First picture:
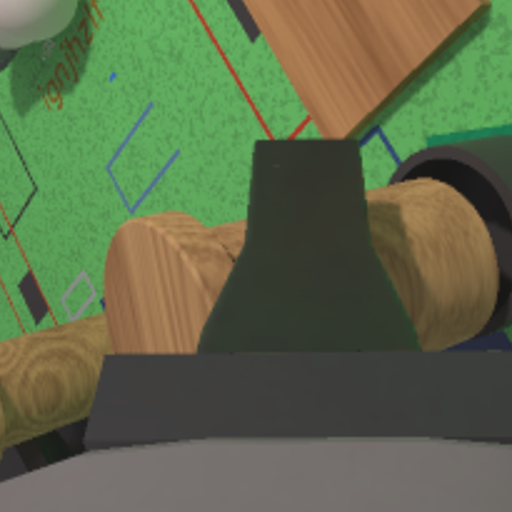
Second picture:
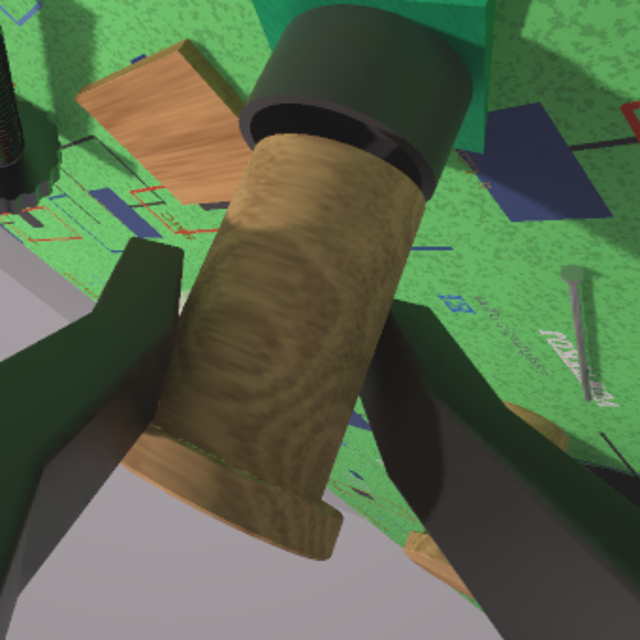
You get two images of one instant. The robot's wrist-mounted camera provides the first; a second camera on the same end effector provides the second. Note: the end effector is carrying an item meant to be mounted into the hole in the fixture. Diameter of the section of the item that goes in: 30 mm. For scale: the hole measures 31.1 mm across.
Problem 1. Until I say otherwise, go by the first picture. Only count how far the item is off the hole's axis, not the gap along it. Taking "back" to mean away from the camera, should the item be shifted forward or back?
forward
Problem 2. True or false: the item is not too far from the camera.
False
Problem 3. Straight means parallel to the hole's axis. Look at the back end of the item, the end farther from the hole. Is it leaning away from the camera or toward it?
Away
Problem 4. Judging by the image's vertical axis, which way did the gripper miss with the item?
Down
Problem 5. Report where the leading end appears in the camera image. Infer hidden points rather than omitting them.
(432,261)
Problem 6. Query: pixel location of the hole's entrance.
(447,243)
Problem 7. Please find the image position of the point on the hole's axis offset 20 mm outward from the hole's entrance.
(366,265)
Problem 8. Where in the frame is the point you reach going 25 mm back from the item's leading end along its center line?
(323,296)
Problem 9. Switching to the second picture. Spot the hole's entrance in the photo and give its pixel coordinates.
(331,158)
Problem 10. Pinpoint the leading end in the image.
(335,181)
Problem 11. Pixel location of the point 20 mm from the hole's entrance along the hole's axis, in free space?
(284,257)
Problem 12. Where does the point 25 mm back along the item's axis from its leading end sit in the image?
(281,315)
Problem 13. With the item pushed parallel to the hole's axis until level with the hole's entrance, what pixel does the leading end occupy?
(344,162)
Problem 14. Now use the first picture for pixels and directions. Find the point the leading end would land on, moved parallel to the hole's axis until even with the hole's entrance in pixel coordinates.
(448,256)
